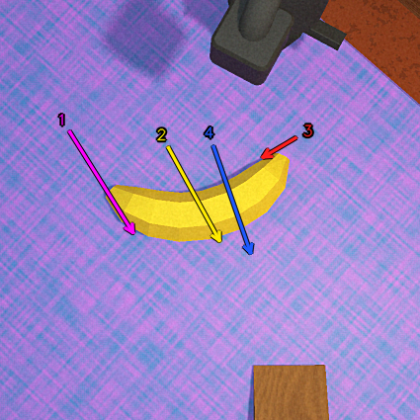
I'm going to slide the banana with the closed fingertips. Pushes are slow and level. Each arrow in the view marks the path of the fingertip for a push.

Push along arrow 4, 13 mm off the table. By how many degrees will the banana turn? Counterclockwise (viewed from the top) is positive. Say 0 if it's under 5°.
-56
